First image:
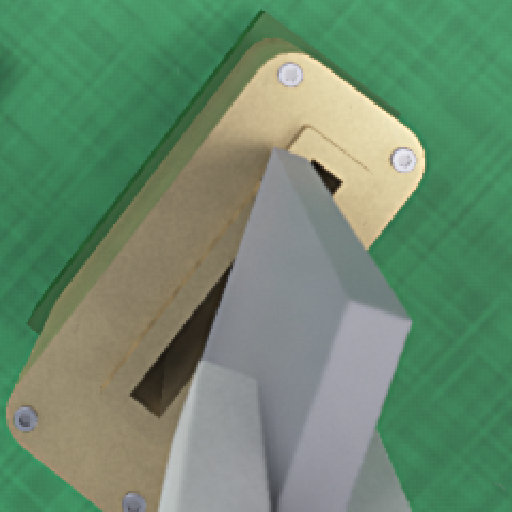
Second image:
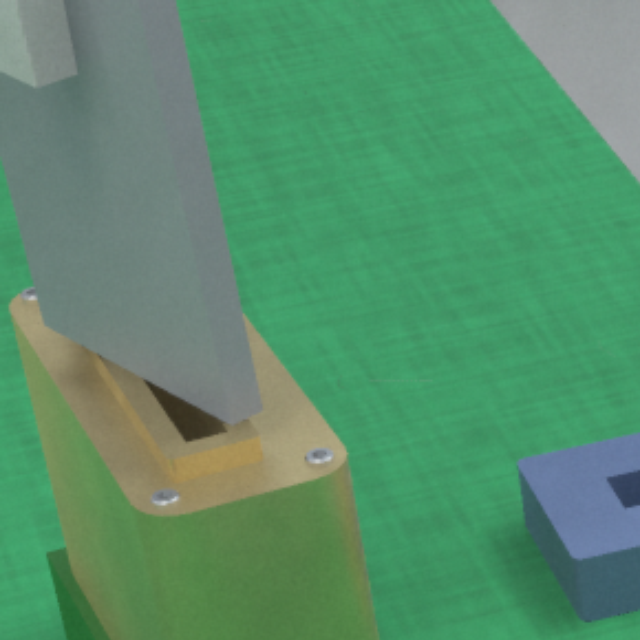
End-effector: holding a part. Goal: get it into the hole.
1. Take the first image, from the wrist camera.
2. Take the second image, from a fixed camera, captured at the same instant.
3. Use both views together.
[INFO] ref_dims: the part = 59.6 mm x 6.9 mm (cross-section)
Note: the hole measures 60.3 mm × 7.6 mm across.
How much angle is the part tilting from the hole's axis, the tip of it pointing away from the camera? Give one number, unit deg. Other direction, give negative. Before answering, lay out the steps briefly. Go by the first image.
If it were straight, the part would be seen about 17° from end-on
It's seen about 18° from end-on
Its back end leans 18 - 17 = 1° further from the camera, so its tip points nearer to the camera
So: -1
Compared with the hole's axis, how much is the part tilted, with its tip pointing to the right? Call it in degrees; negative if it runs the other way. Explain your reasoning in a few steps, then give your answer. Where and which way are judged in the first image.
Tip at [242, 293]
50 mm back along its center line: [260, 403]
If it were straight, that would be at [253, 399]
The difference has a component of 6.0 px to the right
At about 6.82 px/mm, that's 6.0 / 6.82 = 0.9 mm
Its back end leans asin(0.9 / 50) = 1° that way, so its tip points to the left
So: -1
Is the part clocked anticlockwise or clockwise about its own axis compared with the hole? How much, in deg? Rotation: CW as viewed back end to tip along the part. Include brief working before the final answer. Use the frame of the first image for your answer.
Across its tip, its midline runs from [225, 287] to [258, 299]
Matched to the hole, that would run from [228, 282] to [255, 304]
So it's rolled about 19° anticlockwise
So: anticlockwise, 19 deg
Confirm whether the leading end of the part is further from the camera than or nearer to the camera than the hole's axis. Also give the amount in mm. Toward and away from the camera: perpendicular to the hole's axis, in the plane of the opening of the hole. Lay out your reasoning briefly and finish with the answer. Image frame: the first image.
The first image: tip at [242, 293], hole at [235, 289]
The second image: tip at [151, 367], hole at [158, 367]
Let g be the gap along the axis, d the offset away from the first image's camera, and s the offset to the right in the first image
s ≈ 1.2 mm
In the first image it looks 0.8 mm out along the axis: 0.3 g + 0.96 d - 0.01 s = 0.8
In the second image it looks 0.1 mm out along the axis: 0.89 g + 0.27 d - 0.37 s = 0.1
Solving: g = 0.4 mm, d = 0.7 mm
So: further, 0.7 mm
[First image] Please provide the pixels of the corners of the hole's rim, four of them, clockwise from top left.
[312, 158], [344, 182], [159, 418], [129, 395]
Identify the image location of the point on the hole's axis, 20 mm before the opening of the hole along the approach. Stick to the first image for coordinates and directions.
[238, 324]
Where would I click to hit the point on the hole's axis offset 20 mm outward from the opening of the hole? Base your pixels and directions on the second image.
[138, 269]
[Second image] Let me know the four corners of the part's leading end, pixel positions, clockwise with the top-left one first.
[44, 326], [75, 312], [263, 411], [232, 426]
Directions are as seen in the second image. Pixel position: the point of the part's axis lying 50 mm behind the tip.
[91, 115]
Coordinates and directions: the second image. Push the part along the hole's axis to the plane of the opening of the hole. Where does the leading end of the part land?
[151, 369]
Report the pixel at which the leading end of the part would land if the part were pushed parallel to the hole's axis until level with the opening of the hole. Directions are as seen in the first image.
[241, 292]
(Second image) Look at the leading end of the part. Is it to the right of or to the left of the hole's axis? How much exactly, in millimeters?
left, 1.3 mm
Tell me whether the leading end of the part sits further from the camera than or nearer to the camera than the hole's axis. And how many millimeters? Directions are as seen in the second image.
nearer, 0.5 mm
